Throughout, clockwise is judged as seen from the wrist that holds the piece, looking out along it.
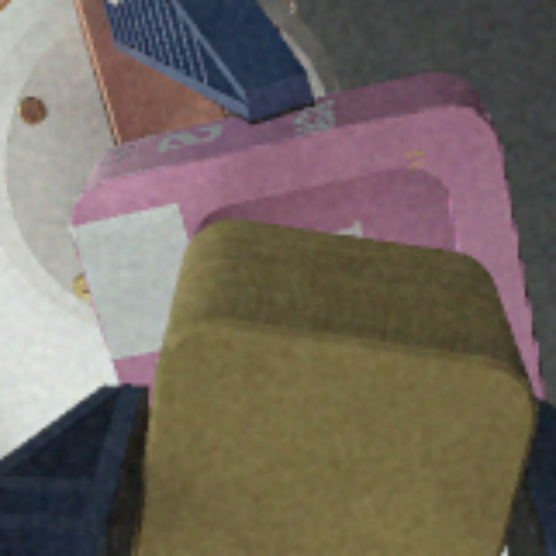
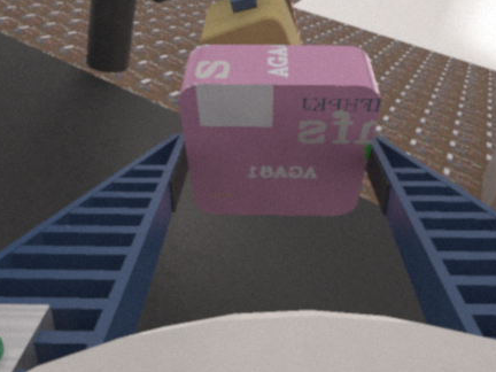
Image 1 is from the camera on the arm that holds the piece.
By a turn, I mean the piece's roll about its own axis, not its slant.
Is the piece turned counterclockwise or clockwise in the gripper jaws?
clockwise
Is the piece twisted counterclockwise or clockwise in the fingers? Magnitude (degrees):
clockwise, 7°
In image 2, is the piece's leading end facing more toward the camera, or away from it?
toward
